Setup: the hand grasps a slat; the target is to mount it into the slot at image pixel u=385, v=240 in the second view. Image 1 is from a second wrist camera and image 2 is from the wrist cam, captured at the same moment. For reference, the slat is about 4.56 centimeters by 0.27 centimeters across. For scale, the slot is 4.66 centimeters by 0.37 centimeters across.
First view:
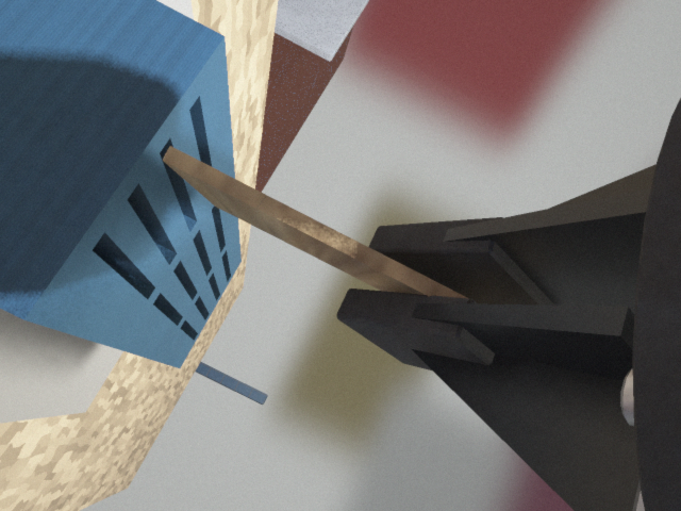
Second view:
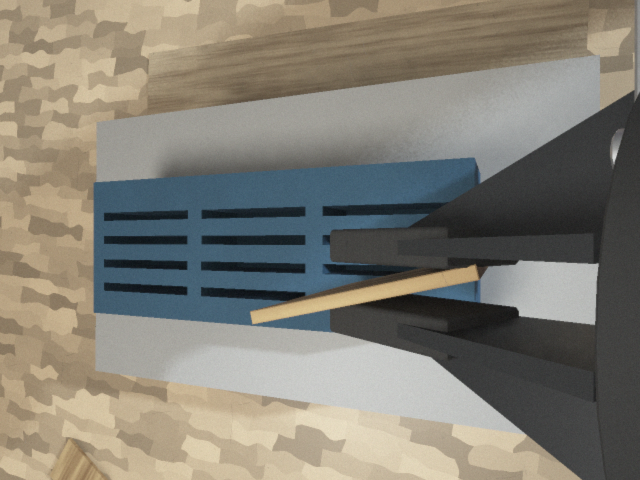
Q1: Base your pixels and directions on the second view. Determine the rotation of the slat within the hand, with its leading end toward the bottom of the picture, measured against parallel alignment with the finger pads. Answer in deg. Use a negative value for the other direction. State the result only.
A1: 0.0

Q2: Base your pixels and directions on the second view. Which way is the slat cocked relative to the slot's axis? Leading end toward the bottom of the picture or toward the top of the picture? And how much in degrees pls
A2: Up, 0.2°

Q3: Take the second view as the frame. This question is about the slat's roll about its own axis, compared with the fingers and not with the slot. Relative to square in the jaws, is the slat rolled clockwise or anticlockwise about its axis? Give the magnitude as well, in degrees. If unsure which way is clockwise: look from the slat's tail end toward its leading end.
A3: Anticlockwise, 13.5°

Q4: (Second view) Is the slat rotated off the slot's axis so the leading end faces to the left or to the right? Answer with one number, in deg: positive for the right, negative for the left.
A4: 0.1

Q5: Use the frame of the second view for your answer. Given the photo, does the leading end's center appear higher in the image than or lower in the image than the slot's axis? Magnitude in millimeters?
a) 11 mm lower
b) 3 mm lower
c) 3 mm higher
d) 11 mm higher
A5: a

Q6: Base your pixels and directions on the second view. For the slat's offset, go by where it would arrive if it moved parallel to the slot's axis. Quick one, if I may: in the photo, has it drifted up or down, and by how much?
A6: Down, 11 mm

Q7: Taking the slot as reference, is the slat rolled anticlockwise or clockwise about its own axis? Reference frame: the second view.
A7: Anticlockwise

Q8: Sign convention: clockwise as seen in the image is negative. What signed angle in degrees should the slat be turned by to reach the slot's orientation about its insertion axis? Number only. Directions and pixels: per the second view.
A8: -13.5
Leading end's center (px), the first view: (197, 182)
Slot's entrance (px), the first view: (157, 232)
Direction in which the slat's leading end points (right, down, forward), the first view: [-0.89, -0.45, -0.04]
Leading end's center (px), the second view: (417, 273)
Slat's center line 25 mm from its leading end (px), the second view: (400, 279)
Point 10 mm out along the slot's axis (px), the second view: (377, 239)
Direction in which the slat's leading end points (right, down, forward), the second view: [0.38, 0.00, 0.92]
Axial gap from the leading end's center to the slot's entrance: 5 mm
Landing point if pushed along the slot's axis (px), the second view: (420, 272)
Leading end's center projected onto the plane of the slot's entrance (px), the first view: (174, 171)
